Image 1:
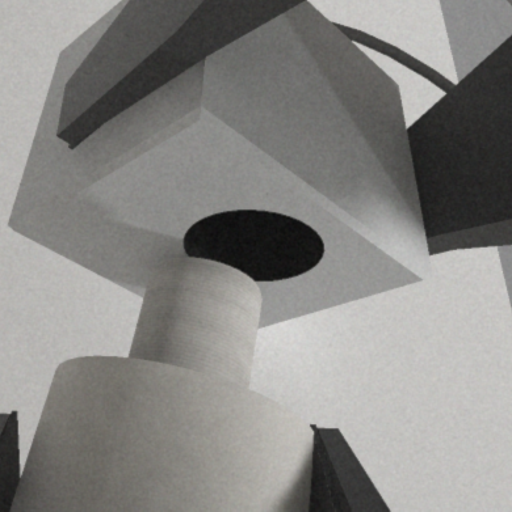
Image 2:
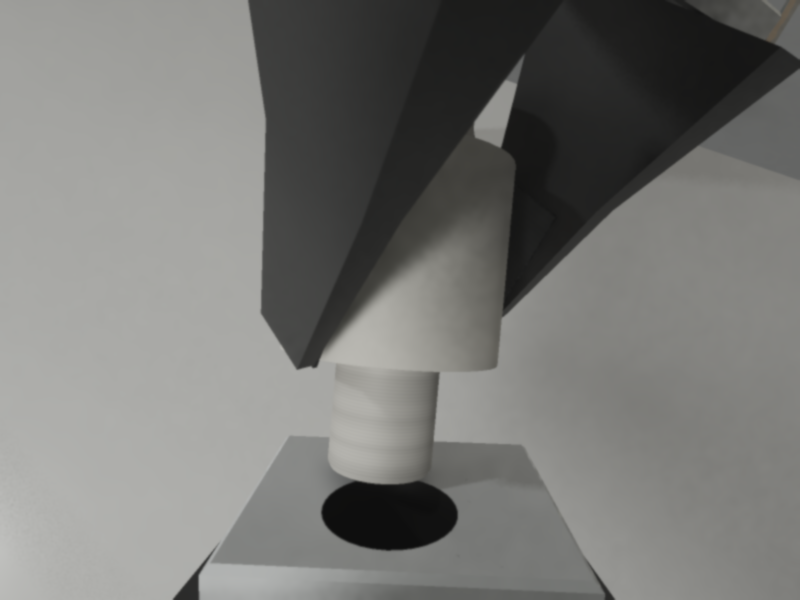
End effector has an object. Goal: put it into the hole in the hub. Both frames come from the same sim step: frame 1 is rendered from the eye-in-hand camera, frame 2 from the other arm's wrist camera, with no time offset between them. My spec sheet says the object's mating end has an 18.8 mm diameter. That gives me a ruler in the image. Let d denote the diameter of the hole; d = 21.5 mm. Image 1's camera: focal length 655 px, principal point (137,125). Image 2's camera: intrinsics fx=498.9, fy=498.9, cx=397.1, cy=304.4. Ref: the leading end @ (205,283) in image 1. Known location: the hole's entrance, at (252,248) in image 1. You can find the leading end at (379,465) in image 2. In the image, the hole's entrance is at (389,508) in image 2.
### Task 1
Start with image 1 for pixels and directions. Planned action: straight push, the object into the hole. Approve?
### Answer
Not yet. Tilt the object's tail end 7° right and 3° towards the camera, pivoting on its leading end. Move the object 7.1 mm right and 10.3 mm towards the camera. Then slide it straight in.
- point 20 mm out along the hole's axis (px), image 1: (249,378)
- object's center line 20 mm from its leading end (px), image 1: (180,406)
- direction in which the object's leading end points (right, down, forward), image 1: [0.25, -0.77, 0.59]
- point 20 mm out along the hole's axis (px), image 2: (393,385)
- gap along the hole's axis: 1.3 mm
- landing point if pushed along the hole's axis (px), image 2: (379,472)
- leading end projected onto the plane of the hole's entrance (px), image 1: (206,276)
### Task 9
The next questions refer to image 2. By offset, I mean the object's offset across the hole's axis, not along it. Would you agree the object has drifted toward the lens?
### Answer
No
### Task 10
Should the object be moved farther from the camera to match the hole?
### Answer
No
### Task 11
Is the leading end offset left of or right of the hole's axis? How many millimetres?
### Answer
1.9 mm left
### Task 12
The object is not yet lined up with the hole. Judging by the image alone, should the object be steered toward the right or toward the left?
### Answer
Toward the right
